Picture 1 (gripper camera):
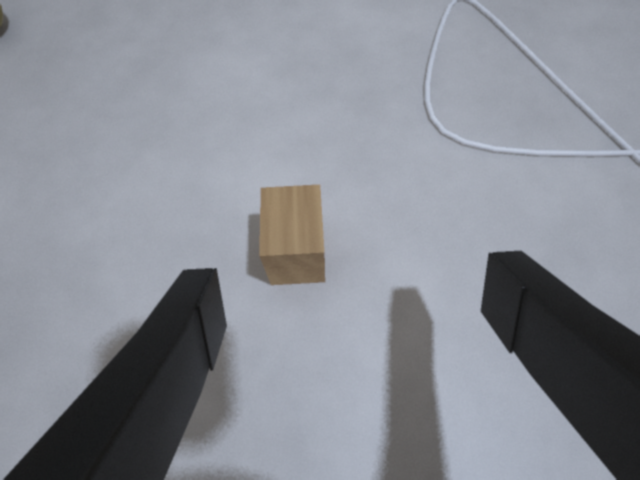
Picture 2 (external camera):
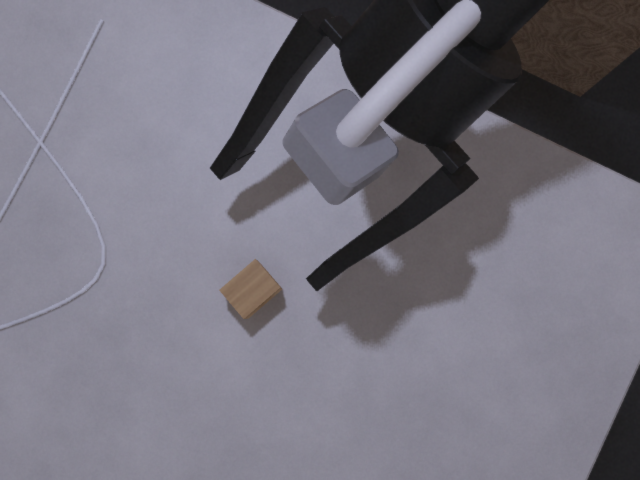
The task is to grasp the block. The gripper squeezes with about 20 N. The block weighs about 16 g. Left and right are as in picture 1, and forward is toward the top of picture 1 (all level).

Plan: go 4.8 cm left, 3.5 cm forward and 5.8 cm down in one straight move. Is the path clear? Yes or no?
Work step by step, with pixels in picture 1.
Path of the gripper's tip: [353, 290] to [245, 260]
Height above the table: 5.5 cm to -0.3 cm
After 6.8 cm, a finger hits the table at [353, 279].
Answer: No
